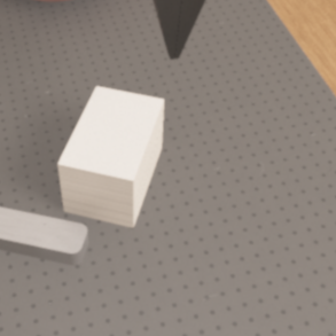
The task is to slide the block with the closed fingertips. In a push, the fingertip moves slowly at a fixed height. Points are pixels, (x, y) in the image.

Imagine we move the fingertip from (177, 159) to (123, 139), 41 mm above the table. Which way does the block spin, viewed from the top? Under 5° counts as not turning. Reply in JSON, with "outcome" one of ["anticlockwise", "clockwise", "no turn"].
{"outcome": "no turn"}
